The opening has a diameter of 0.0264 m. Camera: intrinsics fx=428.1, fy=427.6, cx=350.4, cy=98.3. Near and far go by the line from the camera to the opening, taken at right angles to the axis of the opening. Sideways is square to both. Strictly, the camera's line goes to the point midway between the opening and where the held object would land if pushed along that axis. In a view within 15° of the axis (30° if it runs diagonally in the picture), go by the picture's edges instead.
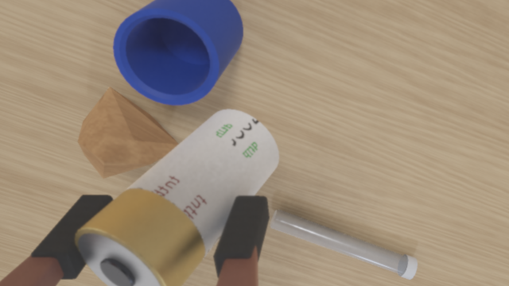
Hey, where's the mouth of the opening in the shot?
[166, 59]

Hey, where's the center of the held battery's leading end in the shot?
[243, 143]

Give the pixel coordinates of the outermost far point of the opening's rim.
[149, 89]

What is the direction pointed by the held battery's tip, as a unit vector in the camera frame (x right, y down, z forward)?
[0.36, -0.50, 0.79]

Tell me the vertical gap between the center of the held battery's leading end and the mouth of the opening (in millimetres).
10.9 mm

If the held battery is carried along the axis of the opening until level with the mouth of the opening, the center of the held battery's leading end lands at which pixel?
[251, 125]

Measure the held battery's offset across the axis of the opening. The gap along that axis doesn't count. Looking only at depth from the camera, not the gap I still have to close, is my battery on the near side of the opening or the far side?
It's on the far side.

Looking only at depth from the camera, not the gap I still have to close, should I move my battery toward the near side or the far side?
Toward the near side.

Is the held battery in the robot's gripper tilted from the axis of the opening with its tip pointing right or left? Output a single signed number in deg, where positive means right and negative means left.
14

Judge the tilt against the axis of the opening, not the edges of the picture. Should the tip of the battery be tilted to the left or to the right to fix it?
The tip should be tilted to the left.

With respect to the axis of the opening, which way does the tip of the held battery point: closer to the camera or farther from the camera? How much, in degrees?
Closer, 16 degrees
